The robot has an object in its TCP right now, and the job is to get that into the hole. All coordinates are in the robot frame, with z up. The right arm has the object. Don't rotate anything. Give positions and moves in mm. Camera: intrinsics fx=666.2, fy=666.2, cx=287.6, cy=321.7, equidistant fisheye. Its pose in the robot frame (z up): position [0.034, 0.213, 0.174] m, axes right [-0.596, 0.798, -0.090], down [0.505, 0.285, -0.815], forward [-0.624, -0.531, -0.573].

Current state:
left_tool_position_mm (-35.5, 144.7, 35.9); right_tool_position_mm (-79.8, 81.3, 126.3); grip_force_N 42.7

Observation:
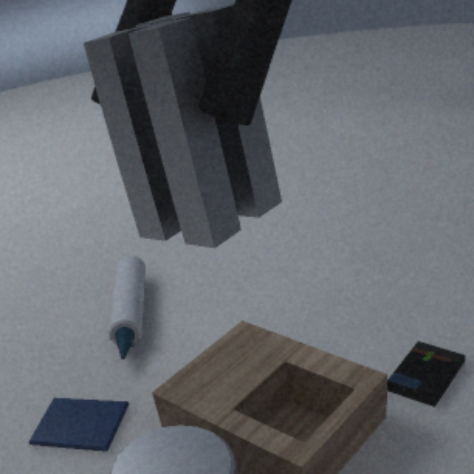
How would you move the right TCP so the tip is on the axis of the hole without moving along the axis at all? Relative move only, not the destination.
(-10.9, 14.4, 0.0)
